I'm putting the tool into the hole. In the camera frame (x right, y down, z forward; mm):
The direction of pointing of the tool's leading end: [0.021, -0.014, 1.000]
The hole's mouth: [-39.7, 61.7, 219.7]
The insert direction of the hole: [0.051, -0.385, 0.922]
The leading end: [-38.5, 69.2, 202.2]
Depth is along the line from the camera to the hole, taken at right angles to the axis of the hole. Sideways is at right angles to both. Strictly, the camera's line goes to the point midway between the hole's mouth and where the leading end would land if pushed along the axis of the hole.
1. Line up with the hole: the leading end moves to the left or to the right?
Left

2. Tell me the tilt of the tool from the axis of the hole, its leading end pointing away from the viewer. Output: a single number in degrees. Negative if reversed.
21

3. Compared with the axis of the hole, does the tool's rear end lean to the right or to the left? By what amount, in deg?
5 deg left
